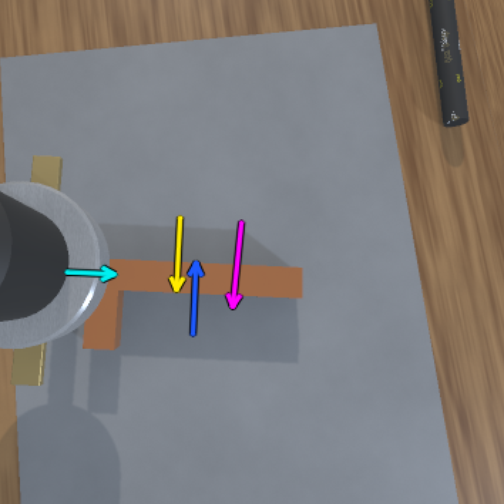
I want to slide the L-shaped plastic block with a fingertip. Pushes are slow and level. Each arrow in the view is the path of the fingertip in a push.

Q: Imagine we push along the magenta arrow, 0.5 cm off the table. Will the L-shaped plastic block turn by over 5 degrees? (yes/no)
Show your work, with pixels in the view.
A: The push goes from (241, 222) to (232, 306).
In the view, it goes mostly down.
The center of mass is at (176, 287).
The push's line passes right of the center of mass.
Pushing down, right of the center of mass, turns it clockwise.
Answer: yes
